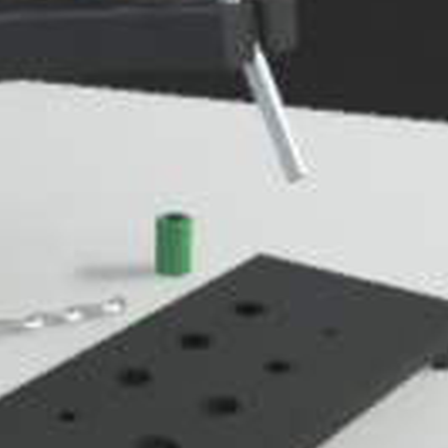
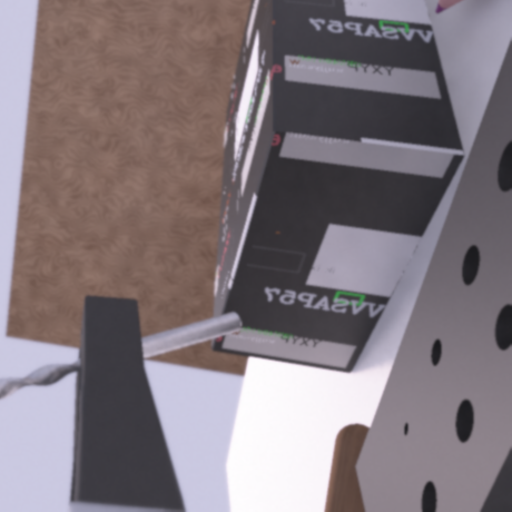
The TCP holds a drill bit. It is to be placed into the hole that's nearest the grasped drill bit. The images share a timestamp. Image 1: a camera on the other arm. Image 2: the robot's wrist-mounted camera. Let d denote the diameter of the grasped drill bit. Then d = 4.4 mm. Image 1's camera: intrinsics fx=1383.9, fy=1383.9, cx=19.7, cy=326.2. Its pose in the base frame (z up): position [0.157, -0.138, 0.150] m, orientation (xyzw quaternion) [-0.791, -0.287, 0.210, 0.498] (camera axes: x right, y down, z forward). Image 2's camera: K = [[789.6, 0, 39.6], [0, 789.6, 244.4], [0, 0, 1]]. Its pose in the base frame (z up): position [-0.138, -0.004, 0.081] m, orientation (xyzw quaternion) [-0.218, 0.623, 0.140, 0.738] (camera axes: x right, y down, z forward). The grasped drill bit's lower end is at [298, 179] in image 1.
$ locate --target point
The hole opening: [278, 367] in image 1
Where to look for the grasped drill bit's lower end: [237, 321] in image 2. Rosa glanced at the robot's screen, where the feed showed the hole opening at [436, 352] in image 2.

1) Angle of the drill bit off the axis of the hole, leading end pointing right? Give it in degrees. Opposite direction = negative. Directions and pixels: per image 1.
23
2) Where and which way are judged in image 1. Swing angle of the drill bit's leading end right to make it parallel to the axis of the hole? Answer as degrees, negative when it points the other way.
-23
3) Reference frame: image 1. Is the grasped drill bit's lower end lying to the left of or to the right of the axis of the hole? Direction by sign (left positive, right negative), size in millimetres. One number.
-2.8
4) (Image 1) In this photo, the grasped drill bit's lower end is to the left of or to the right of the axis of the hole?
Right
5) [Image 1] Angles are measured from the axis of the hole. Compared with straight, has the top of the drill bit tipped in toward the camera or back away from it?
It has tipped 23 degrees back away from the camera.
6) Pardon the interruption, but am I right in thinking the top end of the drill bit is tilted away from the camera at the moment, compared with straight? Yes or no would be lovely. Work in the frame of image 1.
Yes
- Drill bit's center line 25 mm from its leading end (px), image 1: [254, 66]
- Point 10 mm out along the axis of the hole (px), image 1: [279, 325]
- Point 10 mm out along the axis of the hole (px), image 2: [389, 344]
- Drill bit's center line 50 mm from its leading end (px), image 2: [32, 379]
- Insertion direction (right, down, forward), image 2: [0.98, 0.15, -0.13]
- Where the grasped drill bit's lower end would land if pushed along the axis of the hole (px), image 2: [431, 351]
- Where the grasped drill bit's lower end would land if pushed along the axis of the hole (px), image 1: [291, 367]
